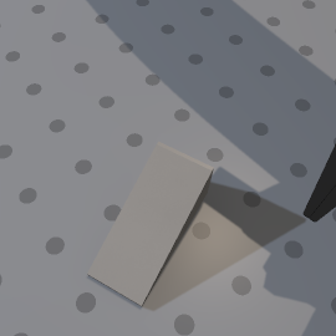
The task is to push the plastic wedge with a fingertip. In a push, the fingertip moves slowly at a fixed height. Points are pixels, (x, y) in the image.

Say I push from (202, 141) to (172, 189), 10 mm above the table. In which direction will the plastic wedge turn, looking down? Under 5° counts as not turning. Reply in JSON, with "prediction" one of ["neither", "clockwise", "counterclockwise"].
{"prediction": "neither"}
